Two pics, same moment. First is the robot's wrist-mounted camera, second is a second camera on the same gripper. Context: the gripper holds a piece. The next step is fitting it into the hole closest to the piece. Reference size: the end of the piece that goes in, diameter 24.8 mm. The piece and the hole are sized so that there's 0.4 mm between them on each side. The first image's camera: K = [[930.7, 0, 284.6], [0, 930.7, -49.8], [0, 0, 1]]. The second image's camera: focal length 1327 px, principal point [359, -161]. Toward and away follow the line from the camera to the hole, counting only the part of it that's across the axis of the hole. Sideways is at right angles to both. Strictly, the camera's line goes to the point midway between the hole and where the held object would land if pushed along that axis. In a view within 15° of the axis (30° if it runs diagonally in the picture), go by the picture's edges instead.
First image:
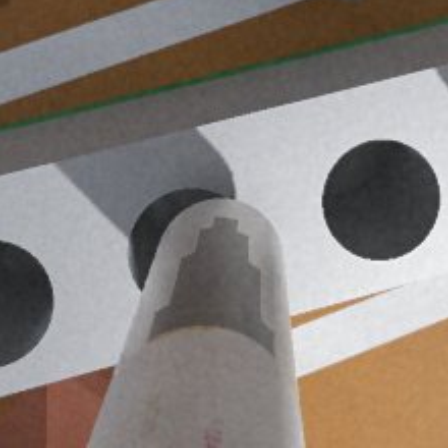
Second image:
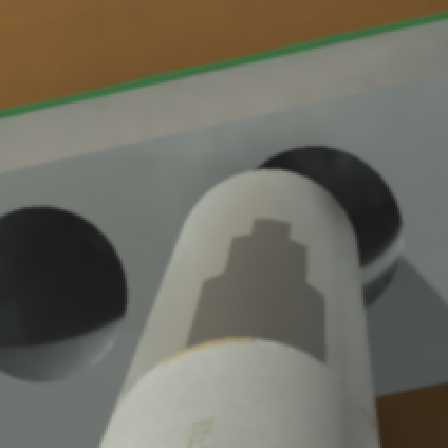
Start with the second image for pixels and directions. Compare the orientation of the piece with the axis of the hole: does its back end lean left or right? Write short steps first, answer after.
Tip at [267, 258]
50 mm back along its center line: [249, 404]
If it were straight, that would be at [205, 403]
The difference has a component of 41.7 px right
At about 10.08 px/mm, that's 41.7 / 10.08 = 4.1 mm
Its back end leans asin(4.1 / 50) = 5° that way, so its tip points left
Final answer: right

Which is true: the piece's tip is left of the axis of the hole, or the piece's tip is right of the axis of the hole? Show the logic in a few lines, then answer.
Tip at [267, 258], hole at [315, 234]
Gap along the axis ≈ 10.0 mm
Pushed straight in, it lands at [276, 239]
Its miss has a component of 35.0 px left
Scale that way ≈ 6.94 px/mm
Offset = 35.0 / 6.94 = 5.0 mm
Final answer: left

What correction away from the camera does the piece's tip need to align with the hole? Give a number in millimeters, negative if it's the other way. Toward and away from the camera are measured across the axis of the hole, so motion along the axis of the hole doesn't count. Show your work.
The second image: tip at [267, 258], hole at [315, 234]
The first image: tip at [220, 261], hole at [190, 250]
Let g be the gap along the axis, d the offset away from the second image's camera, and s the offset to the right in the second image
s ≈ -5.0 mm
In the second image it looks 5.1 mm out along the axis: 0.27 g + 0.96 d + 0.04 s = 5.1
In the first image it looks 2.5 mm out along the axis: 0.28 g - 0.87 d - 0.4 s = 2.5
Solving: g = 10.1 mm, d = 2.7 mm
Final answer: -2.7
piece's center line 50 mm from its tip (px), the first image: [207, 369]
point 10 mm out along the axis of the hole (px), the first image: [191, 265]
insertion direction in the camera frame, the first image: [-0.12, 0.02, 0.99]
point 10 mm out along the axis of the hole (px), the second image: [308, 254]
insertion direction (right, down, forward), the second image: [0.05, 0.03, 1.00]
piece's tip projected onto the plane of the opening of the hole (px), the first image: [218, 246]

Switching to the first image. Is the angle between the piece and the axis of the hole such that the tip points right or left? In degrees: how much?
right, 5°

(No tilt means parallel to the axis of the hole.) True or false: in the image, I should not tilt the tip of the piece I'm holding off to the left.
False
